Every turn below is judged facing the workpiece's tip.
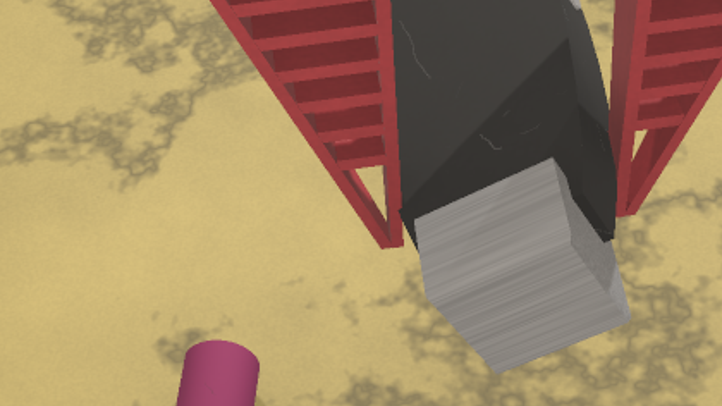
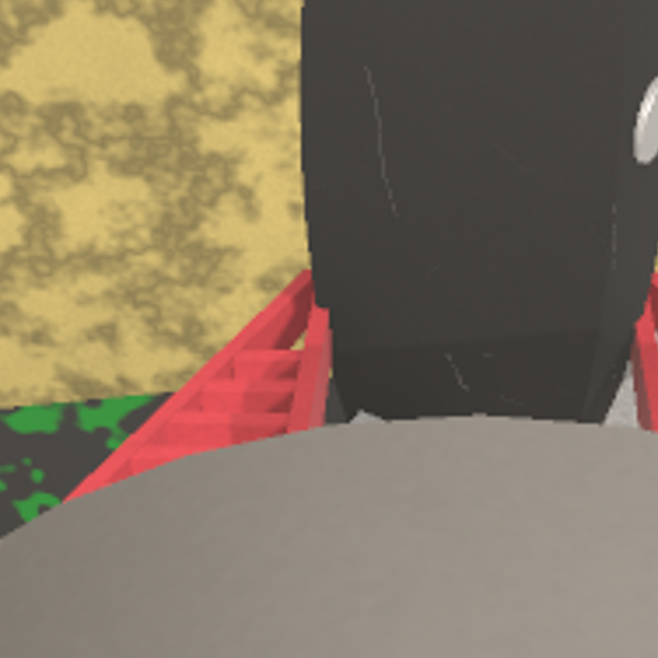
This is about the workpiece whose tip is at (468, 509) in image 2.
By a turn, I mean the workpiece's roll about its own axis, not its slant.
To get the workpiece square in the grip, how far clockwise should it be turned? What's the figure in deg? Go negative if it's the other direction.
27
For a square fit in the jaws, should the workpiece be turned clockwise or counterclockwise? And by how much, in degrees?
27° clockwise
